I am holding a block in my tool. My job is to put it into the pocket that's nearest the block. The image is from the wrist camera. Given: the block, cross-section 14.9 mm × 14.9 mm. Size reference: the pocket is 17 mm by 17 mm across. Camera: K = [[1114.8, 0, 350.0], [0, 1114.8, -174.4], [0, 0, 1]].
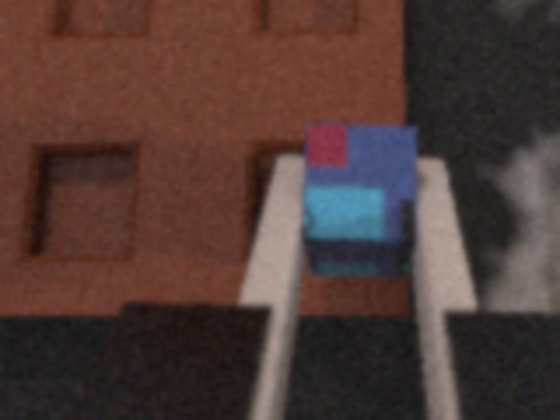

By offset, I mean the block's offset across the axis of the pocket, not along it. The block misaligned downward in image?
Yes
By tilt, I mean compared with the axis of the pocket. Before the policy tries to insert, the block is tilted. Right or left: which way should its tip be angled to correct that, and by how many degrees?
Right, 3 degrees
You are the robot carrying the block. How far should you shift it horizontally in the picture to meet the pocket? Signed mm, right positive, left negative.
-10 mm
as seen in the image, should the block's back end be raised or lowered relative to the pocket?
it should be lowered.
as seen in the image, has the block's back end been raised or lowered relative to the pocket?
it's been raised.
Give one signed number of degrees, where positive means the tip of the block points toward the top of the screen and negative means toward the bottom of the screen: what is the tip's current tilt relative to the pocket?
-4
